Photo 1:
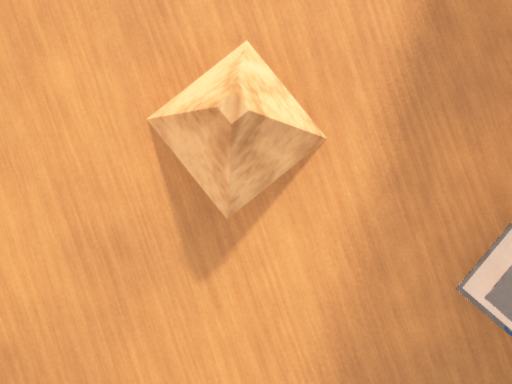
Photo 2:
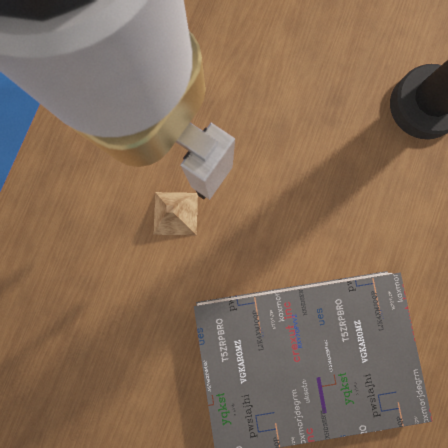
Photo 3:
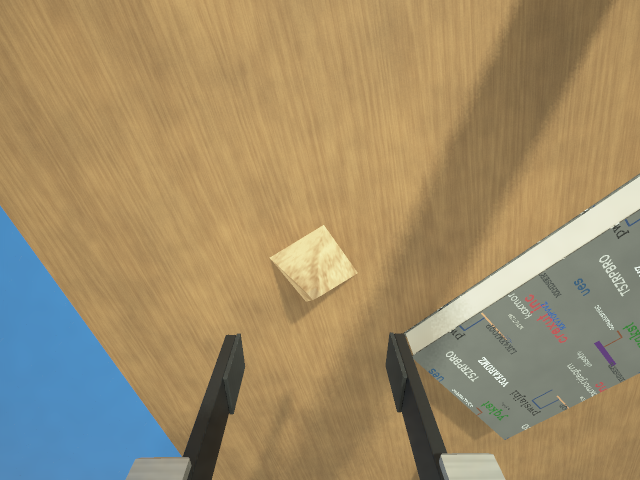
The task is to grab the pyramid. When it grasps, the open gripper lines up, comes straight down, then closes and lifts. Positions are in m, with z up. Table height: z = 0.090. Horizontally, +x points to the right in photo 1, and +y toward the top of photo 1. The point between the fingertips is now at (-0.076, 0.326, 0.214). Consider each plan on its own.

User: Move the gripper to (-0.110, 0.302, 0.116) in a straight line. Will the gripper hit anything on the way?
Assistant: Yes

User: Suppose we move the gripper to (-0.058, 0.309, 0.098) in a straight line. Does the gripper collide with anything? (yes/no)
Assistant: yes

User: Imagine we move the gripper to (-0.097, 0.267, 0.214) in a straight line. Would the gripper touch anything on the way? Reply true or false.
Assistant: false

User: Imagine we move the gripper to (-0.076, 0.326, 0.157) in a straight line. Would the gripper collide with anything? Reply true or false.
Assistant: false
